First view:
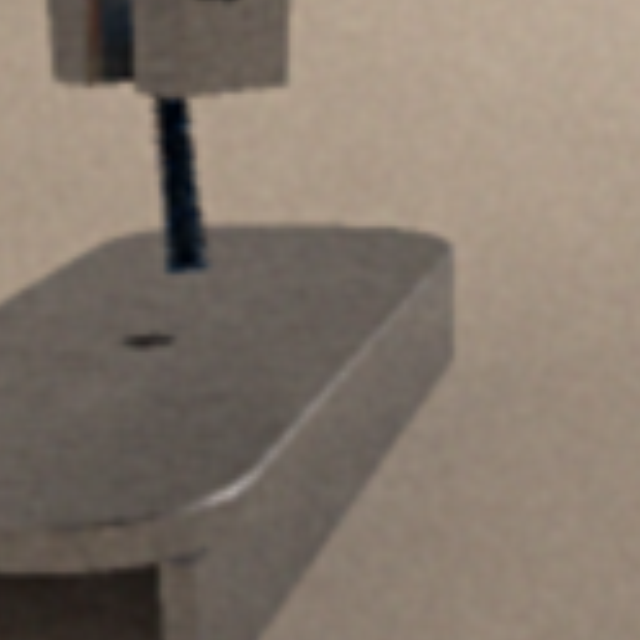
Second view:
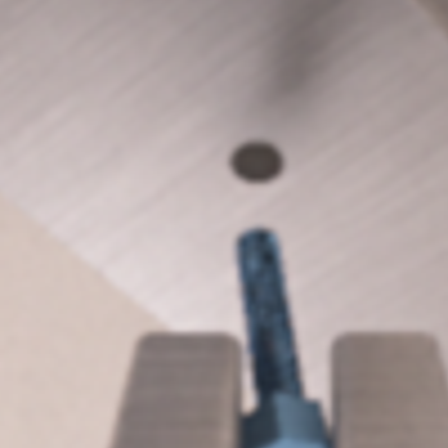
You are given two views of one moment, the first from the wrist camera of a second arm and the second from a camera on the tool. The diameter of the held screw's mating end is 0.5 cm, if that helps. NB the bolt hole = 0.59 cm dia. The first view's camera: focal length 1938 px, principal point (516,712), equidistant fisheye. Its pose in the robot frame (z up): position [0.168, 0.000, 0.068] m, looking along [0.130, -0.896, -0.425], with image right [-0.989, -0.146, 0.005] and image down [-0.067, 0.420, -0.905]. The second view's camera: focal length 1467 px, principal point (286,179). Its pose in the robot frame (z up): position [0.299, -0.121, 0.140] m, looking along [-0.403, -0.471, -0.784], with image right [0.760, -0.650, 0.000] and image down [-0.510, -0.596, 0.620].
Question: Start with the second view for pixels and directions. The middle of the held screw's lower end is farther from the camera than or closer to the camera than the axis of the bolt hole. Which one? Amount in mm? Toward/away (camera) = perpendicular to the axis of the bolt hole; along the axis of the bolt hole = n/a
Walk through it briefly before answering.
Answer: The second view: tip at (256,243), bolt hole at (257,162)
The first view: tip at (187,269), bolt hole at (148,340)
Let g be the gap along the axis, d the offset away from the second view's camera, and s the offset to the right in the second view
s ≈ 0.2 mm
In the second view it looks 8.4 mm out along the axis: 0.61 g + 0.79 d = 8.4
In the first view it looks 7.4 mm out along the axis: 0.97 g + 0.11 d + 0.21 s = 7.4
Solving: g = 7.0 mm, d = 5.2 mm
=> Farther, 5.2 mm
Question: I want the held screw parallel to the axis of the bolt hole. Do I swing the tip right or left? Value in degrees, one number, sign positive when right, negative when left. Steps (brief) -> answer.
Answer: Tip at (256,243)
20 mm back along its center line: (277,384)
If it were straight, that would be at (253,383)
The difference has a component of 24.4 px right
At about 10.69 px/mm, that's 24.4 / 10.69 = 2.3 mm
Its tail end leans asin(2.3 / 20) = 7° that way, so its tip points left
=> 7
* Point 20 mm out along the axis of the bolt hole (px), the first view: (139,156)
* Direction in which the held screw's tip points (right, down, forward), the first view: [0.06, 0.94, 0.34]
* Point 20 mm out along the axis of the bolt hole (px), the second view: (253,291)
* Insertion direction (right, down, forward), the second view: [0.00, -0.62, 0.78]
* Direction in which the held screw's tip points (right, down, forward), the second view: [-0.11, -0.63, 0.77]
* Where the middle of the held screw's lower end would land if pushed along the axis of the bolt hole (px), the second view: (257,201)
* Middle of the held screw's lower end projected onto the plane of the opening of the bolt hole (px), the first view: (190,332)
